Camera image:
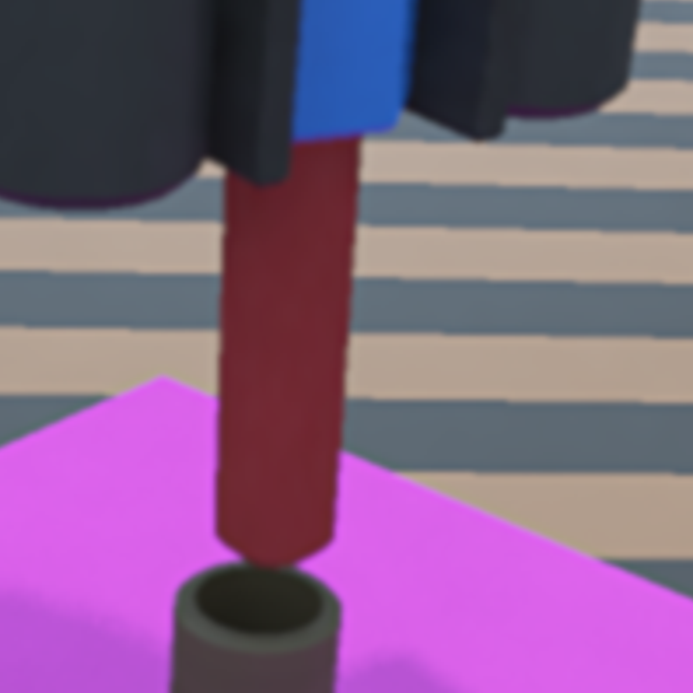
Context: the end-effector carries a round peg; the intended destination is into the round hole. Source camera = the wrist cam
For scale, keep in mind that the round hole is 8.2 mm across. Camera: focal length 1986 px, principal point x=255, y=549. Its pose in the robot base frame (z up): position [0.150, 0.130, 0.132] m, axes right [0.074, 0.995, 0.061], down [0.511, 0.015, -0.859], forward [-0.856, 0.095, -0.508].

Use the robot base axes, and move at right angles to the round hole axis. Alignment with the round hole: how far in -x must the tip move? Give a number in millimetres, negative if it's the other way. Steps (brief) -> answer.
Move right ≈ -0.7 mm, along [0.12, 0.99, 0.00]
Move away from the camera ≈ -2.4 mm, along [-0.99, 0.12, 0.00]
x: -0.7 × 0.12 + -2.4 × -0.99 = 2.3 mm
=> -2.3
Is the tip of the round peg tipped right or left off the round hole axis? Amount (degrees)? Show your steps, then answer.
Tip at x=273, y=544
20 mm back along its center line: x=288, y=249
If it were straight, that would be at x=296, y=245
The difference has a component of 8.0 px left
At about 17.38 px/mm, that's 8.0 / 17.38 = 0.5 mm
Its rear end leans asin(0.5 / 20) = 1° that way, so its tip points right
=> right, 1°
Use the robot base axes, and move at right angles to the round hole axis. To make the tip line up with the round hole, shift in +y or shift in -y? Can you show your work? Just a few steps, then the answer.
Move right ≈ -0.7 mm, along [0.12, 0.99, 0.00]
Move away from the camera ≈ -2.4 mm, along [-0.99, 0.12, 0.00]
y: -0.7 × 0.99 + -2.4 × 0.12 = -1.0 mm
=> -y
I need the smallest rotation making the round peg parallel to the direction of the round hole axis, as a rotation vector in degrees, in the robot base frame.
[-2, -2, 0]
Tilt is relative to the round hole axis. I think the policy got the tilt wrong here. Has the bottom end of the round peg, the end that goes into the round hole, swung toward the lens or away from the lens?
away
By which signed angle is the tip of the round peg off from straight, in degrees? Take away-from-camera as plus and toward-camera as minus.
+2°
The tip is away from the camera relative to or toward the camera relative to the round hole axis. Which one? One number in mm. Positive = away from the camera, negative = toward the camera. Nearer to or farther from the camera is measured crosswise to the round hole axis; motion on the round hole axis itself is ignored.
+2.4
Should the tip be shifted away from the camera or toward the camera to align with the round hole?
toward
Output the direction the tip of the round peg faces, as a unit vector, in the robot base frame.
[-0.03, 0.03, -1.00]
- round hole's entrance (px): x=258, y=599
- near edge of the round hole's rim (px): x=255, y=635
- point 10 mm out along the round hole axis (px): x=269, y=458
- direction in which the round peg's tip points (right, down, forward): [-0.04, 0.84, 0.54]
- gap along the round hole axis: 2.7 mm
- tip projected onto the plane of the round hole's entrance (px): x=271, y=580
